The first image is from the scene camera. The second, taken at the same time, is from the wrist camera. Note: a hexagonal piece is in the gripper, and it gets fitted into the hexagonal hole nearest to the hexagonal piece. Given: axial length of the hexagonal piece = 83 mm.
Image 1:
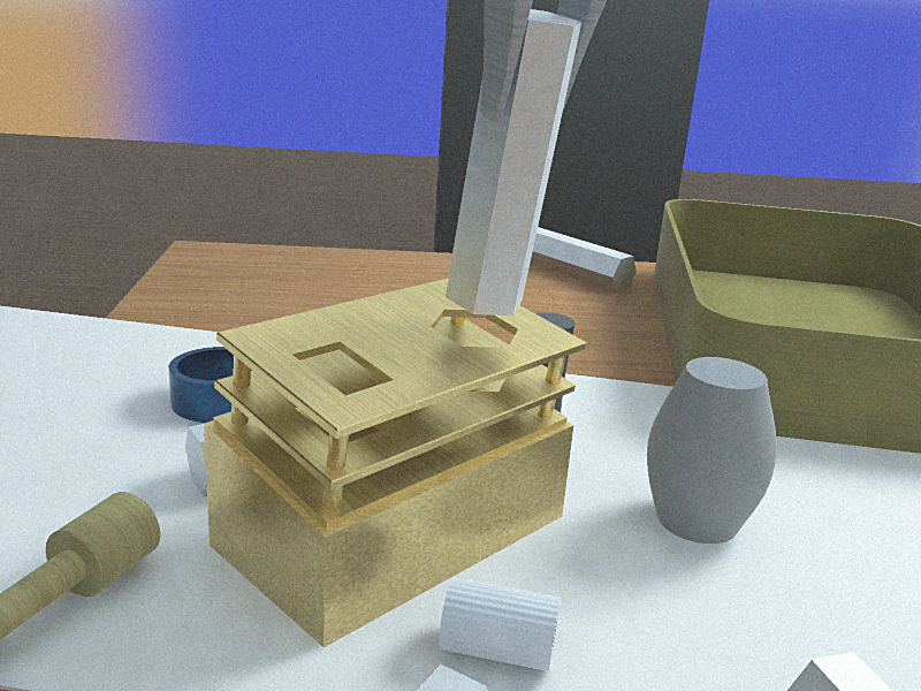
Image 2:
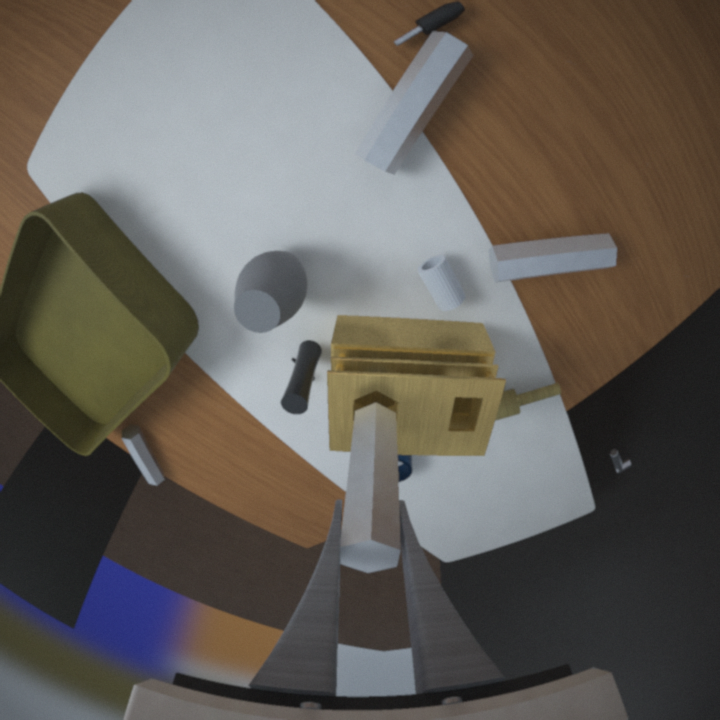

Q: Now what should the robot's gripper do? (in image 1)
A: It's lined up and straight, so slide it straight in.
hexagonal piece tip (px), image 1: (484, 299)
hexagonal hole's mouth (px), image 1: (475, 327)
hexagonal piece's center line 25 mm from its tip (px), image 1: (498, 222)
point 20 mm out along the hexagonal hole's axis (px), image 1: (485, 269)
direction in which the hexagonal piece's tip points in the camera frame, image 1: [-0.16, 0.87, 0.46]
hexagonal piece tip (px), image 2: (375, 421)
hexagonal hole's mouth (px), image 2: (375, 411)
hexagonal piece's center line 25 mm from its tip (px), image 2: (373, 452)
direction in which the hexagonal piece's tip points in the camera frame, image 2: [0.06, -0.47, 0.88]
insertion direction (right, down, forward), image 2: [0.06, -0.48, 0.88]
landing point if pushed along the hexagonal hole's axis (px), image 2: (375, 409)
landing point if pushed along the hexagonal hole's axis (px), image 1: (478, 329)
